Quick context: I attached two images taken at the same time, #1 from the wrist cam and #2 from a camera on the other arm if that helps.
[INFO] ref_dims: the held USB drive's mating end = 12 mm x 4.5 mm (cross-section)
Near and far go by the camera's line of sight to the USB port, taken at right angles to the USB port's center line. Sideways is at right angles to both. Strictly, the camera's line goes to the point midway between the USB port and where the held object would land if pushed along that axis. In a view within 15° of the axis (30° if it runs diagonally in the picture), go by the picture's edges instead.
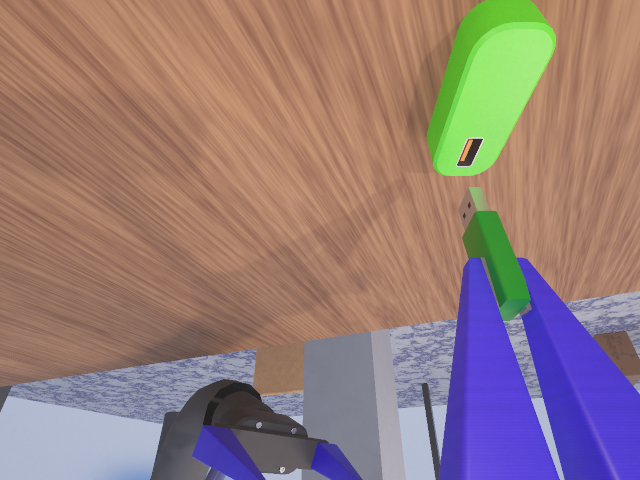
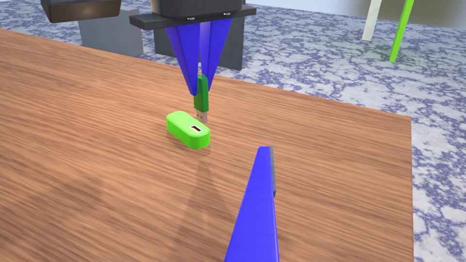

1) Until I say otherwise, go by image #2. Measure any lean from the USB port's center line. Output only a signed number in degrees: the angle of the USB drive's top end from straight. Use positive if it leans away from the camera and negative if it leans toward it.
3
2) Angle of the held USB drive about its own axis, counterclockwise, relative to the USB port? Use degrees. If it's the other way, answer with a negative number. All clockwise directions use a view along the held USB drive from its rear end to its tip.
0
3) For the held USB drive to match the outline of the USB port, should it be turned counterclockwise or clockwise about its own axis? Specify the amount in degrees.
0 degrees
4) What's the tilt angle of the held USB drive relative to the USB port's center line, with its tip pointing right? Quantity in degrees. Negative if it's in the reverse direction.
2
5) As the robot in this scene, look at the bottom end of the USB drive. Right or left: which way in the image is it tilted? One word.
right
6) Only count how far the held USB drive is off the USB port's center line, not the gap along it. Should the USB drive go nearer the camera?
No
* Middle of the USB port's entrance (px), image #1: (469, 152)
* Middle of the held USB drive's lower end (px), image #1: (469, 198)
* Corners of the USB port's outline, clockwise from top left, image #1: (468, 138), (483, 138), (470, 165), (456, 165)
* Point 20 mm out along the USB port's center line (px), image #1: (483, 195)
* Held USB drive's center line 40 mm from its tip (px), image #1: (505, 299)
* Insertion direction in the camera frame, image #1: [0.00, -0.83, 0.56]
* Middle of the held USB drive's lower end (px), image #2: (201, 121)
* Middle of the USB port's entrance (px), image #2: (196, 128)
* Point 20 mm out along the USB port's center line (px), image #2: (195, 110)
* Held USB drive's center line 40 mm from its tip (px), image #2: (200, 80)
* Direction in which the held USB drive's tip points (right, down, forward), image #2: [-0.01, 0.88, 0.47]
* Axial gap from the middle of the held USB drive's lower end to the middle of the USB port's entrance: 12.9 mm
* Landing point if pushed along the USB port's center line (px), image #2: (202, 132)
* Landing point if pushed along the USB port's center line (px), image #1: (461, 172)
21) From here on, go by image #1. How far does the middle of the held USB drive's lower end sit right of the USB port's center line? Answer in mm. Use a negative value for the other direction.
-4.6
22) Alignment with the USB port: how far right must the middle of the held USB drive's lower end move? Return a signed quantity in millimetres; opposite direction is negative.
4.6
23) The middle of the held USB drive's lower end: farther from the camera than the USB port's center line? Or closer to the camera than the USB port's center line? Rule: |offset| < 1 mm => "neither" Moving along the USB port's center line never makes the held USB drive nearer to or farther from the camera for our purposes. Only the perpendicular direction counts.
Farther
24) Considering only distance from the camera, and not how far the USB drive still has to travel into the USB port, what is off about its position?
It is too far from the camera
